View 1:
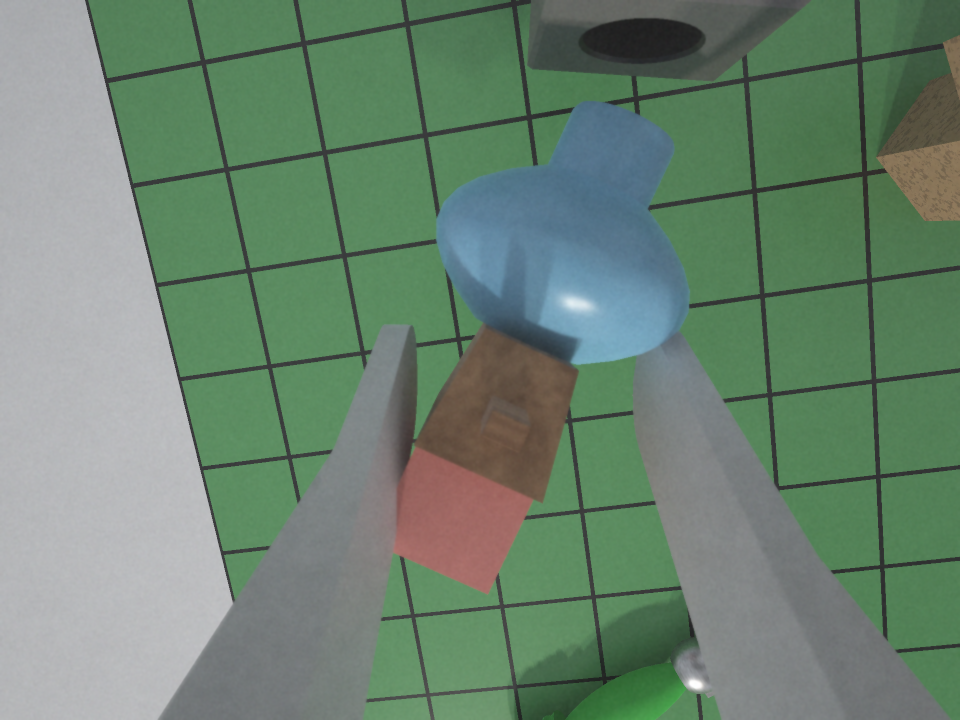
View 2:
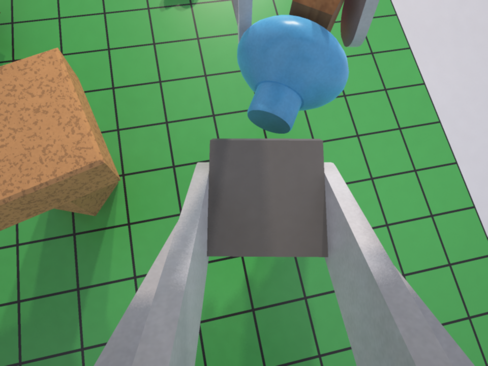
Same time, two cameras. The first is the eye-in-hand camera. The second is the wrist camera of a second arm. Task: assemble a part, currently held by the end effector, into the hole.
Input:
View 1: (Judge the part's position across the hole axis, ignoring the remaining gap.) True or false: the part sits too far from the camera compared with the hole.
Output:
True
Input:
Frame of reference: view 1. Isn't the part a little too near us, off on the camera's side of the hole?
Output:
No
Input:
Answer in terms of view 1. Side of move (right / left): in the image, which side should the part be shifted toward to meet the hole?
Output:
Right
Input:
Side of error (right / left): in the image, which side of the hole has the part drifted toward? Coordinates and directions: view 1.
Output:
Left
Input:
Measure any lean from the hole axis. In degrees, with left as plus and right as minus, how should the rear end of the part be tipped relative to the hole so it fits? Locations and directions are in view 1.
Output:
-21°
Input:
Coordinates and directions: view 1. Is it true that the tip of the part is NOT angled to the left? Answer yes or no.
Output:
yes
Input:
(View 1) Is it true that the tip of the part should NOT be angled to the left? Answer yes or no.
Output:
no
